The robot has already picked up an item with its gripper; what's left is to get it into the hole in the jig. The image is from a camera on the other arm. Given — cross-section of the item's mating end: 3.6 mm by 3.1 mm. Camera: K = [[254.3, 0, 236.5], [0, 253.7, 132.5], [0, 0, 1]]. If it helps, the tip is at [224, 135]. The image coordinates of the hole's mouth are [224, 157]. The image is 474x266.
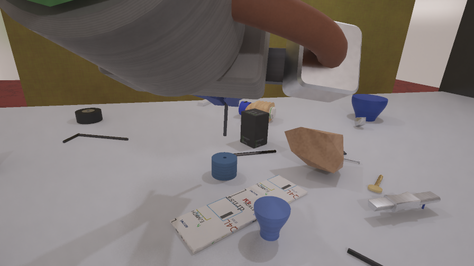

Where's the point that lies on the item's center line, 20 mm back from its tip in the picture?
[225, 116]
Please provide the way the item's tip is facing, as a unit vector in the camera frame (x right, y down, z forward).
[-0.06, 0.89, 0.45]
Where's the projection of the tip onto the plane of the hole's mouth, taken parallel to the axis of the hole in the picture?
[224, 160]
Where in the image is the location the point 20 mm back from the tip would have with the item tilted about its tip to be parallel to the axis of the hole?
[225, 116]
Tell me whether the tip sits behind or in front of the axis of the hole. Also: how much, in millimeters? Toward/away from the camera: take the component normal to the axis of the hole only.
Hard to tell from this view: probably between 9 mm in front and 1 mm behind. I'd look again from closer, or from another side.
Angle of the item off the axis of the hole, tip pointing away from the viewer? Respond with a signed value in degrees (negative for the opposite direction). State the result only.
5
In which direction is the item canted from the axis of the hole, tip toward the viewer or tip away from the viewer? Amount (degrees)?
5° away
